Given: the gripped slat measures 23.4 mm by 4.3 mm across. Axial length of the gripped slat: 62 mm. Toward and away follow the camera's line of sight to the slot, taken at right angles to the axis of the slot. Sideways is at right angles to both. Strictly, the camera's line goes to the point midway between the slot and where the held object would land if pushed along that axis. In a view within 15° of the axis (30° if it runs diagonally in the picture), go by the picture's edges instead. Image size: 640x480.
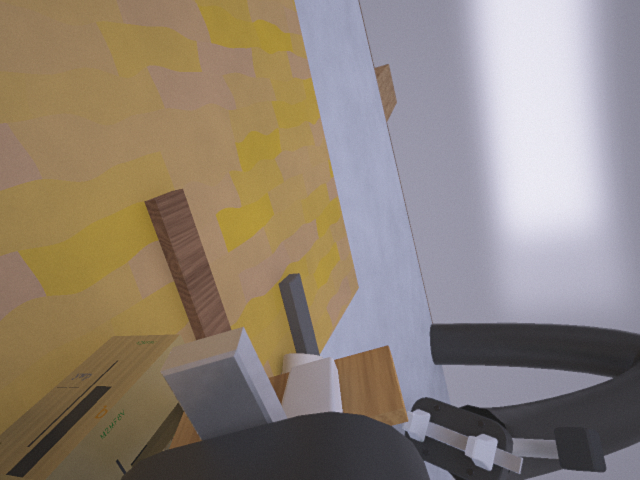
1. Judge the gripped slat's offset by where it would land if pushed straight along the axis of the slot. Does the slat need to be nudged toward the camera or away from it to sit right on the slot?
Away from it

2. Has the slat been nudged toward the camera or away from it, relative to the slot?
Toward it

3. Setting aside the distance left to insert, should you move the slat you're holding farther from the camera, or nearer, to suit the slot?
Farther

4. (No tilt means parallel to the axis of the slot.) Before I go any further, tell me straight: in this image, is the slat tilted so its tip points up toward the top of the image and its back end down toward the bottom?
No

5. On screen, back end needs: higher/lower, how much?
Lower, 17°

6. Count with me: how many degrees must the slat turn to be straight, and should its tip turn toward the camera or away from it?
9 degrees, away from the camera.

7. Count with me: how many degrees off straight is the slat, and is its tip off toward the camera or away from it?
9 degrees, toward the camera.

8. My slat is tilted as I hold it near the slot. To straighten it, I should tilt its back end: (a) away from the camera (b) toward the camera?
b

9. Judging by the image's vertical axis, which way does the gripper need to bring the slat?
Up

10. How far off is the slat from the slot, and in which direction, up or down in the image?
1 mm down

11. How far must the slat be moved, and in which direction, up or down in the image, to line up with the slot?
1 mm up
